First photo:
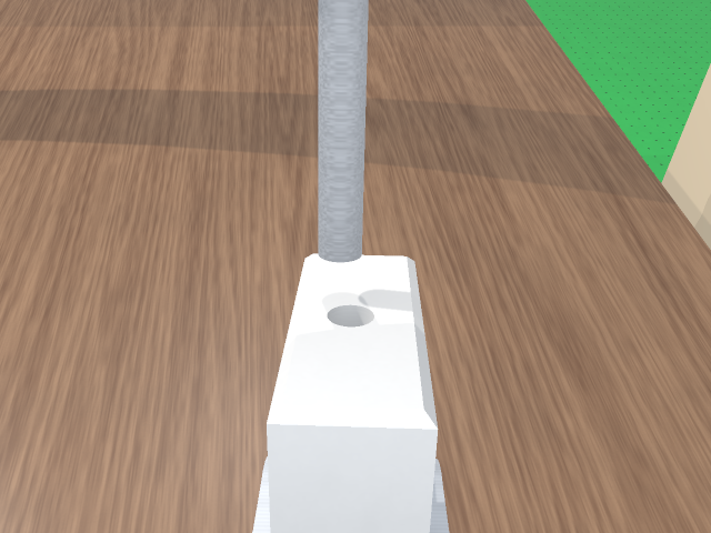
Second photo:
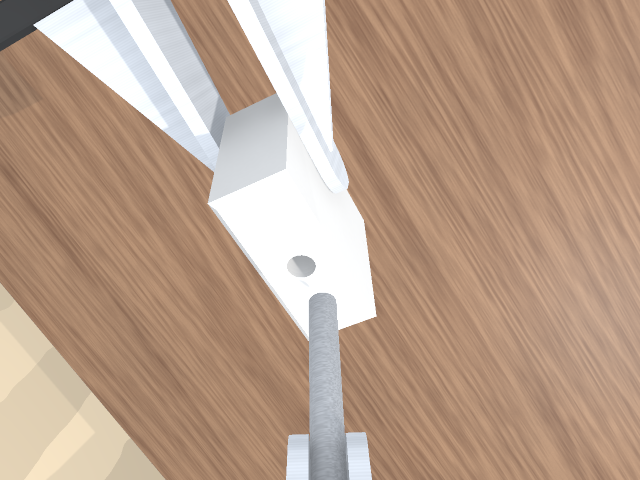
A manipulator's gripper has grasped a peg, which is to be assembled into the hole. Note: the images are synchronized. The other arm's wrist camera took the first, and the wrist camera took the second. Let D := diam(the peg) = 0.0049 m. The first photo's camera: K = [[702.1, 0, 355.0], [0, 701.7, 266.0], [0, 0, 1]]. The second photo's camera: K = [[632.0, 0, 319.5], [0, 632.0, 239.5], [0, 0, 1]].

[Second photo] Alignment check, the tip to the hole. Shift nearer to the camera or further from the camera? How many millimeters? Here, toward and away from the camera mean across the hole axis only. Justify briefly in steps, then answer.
The second photo: tip at (322, 302), hole at (301, 266)
The first photo: tip at (340, 253), hole at (350, 315)
Let g be the gap along the axis, d the offset away from the second photo's camera, and s the offset to the right in the second photo
s ≈ 3.6 mm
In the second photo it looks 6.3 mm out along the axis: 0.64 g + 0.77 d - 0.02 s = 6.3
In the first photo it looks 6.9 mm out along the axis: 0.89 g + 0.41 d + 0.21 s = 6.9
Solving: g = 5.0 mm, d = 4.1 mm
=> Nearer, 4.1 mm
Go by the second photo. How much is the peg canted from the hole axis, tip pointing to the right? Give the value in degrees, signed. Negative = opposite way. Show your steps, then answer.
Tip at (322, 302)
30 mm back along its center line: (328, 455)
If it were straight, that would be at (328, 455)
The difference has a component of 0.0 px to the right
At about 7.39 px/mm, that's 0.0 / 7.39 = 0.0 mm
Its tail end leans asin(0.0 / 30) = 0° that way
=> 0
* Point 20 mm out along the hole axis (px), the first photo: (354, 131)
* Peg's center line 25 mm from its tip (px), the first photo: (343, 17)
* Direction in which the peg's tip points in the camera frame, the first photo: [-0.02, 0.92, 0.40]
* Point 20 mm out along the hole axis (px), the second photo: (301, 351)
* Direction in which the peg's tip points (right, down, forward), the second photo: [-0.02, -0.61, 0.79]
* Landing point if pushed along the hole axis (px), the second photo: (321, 283)
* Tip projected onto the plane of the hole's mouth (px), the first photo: (339, 294)
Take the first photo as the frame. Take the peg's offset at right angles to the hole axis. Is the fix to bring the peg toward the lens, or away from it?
Toward the lens, 5.3 mm.
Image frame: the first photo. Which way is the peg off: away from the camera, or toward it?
away
